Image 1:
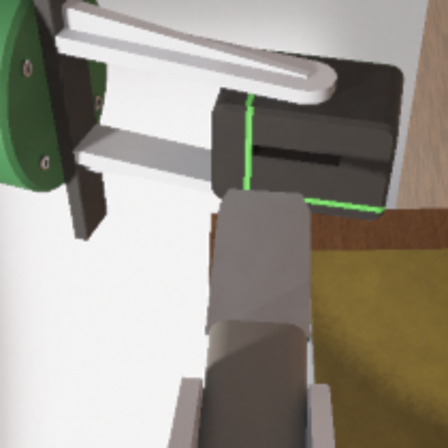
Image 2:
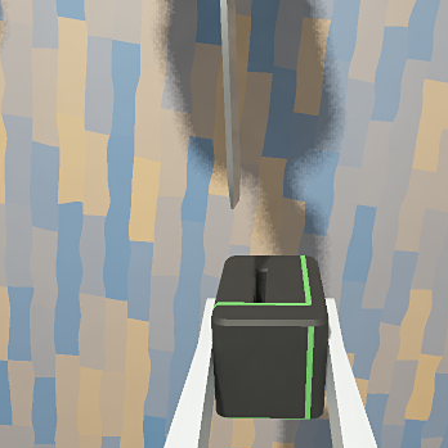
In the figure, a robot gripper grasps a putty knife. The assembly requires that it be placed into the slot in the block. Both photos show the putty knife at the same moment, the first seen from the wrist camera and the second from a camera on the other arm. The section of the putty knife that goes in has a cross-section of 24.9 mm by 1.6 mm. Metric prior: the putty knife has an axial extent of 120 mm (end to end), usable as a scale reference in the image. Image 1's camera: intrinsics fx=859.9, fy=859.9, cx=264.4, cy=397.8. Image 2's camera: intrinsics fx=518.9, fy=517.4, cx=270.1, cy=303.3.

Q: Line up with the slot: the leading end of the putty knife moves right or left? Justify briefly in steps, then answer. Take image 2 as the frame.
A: Tip at (235, 204), slot at (260, 284)
Gap along the axis ≈ 29.0 mm
Pushed straight in, it lands at (237, 291)
Its miss has a component of 22.4 px left
Scale that way ≈ 3.01 px/mm
Offset = 22.4 / 3.01 = 7.4 mm
Answer: Right

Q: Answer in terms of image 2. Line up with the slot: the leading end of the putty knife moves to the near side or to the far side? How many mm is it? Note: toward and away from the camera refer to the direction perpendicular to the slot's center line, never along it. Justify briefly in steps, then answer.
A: Image 2: tip at (235, 204), slot at (260, 284)
Image 1: tip at (265, 192), slot at (296, 156)
Let g be the gap along the axis, d the offset away from image 2's camera, and s the offset to the right in image 2
s ≈ -7.4 mm
In image 2 it looks 24.6 mm out along the axis: 0.92 g + 0.4 d + 0.01 s = 24.6
In image 1 it looks -6.1 mm across the axis (right is positive): 0.98 d + 0.18 s = -6.1
Solving: g = 28.9 mm, d = -4.9 mm
Answer: Far side, 4.9 mm

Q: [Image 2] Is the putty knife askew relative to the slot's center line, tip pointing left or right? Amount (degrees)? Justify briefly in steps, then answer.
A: Tip at (235, 204)
50 mm back along its center line: (228, 19)
If it were straight, that would be at (230, 16)
The difference has a component of 2.0 px left
At about 3.75 px/mm, that's 2.0 / 3.75 = 0.5 mm
Its rear end leans asin(0.5 / 50) = 1° that way, so its tip points right
Answer: Right, 1°

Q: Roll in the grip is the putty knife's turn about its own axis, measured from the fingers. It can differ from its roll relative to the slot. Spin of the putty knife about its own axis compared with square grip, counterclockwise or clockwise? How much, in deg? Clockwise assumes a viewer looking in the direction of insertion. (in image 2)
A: Clockwise, 1°

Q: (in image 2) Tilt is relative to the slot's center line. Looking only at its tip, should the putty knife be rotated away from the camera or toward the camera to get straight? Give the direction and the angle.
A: Away from the camera, 7°
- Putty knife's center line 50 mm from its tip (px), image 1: (258, 317)
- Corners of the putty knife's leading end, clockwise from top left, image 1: (229, 188), (301, 193), (300, 196), (229, 191)
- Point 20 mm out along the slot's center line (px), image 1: (286, 196)
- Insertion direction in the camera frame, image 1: [0.16, -0.75, 0.64]
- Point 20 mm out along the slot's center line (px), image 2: (259, 227)
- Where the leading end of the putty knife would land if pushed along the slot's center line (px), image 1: (280, 134)

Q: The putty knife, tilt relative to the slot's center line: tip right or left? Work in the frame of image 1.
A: Left

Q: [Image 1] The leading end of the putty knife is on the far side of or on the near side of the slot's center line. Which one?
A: Near side

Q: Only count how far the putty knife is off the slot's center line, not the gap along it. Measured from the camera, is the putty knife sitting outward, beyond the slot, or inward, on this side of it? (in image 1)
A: Inward
